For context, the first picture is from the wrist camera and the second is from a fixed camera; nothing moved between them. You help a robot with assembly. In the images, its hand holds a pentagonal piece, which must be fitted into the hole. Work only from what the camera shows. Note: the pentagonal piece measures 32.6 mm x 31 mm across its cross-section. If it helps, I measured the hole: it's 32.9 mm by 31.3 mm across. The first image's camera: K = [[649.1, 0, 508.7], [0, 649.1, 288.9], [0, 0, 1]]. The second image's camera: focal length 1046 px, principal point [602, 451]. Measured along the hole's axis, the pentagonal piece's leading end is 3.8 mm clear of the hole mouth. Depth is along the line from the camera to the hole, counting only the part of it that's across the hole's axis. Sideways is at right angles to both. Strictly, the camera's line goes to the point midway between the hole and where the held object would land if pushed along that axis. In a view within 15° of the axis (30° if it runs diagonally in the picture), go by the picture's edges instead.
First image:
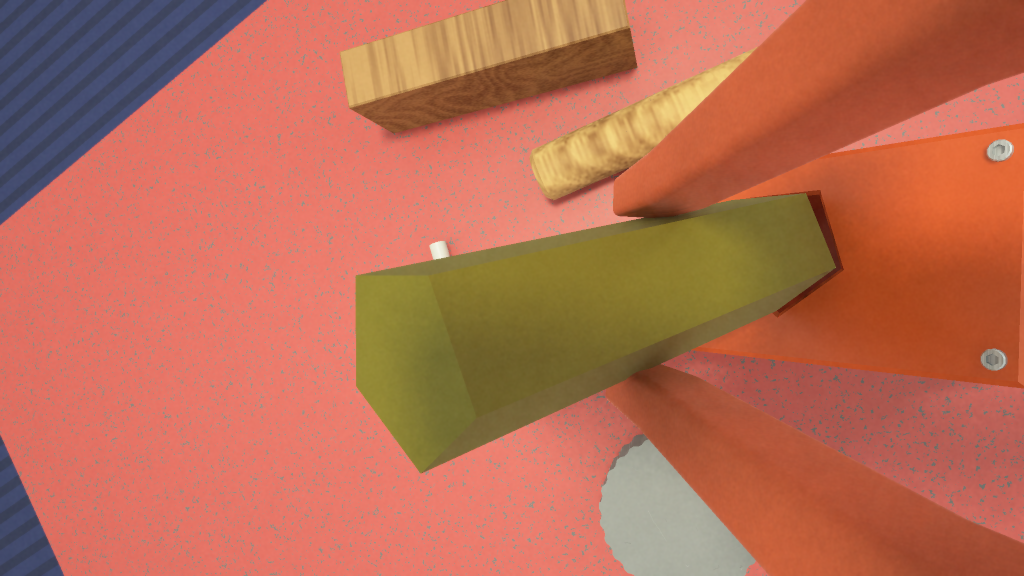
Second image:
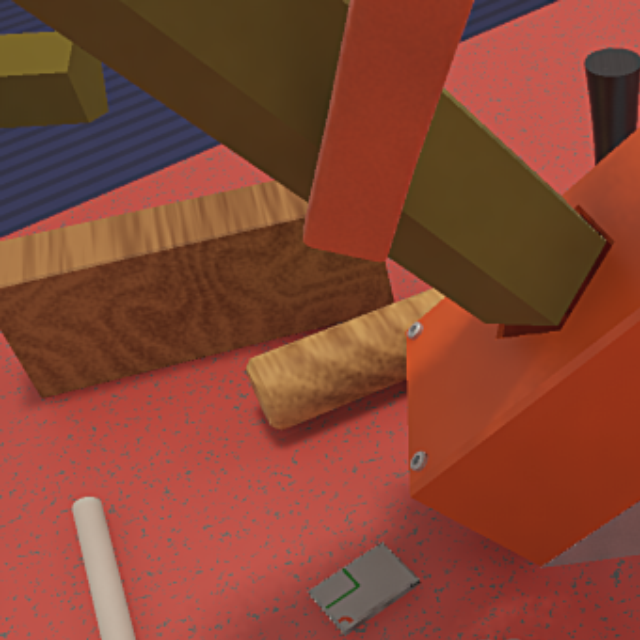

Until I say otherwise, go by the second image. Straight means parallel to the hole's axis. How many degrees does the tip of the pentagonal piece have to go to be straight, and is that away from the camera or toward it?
14°, toward the camera

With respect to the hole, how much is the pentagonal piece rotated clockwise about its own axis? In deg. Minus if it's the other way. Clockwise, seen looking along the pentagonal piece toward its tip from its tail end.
1

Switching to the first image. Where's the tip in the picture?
[771, 248]

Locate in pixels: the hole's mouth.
[779, 249]

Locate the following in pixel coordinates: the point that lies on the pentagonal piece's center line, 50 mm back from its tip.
[663, 283]

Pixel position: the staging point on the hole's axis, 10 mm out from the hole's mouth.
[757, 247]

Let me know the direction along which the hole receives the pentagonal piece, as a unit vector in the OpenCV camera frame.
[0.82, 0.03, 0.58]

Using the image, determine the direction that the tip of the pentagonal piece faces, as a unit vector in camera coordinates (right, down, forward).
[0.73, -0.19, 0.65]

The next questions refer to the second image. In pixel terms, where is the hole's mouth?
[550, 275]

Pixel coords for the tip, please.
[538, 265]

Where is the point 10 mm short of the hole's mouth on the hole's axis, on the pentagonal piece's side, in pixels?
[517, 250]

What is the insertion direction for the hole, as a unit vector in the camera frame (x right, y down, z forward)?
[0.66, 0.44, 0.61]

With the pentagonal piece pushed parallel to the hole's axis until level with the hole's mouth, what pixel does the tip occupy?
[550, 275]

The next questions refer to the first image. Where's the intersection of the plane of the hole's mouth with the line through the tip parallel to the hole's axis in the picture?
[779, 249]

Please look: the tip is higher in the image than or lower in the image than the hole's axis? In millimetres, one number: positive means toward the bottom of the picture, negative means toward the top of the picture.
0
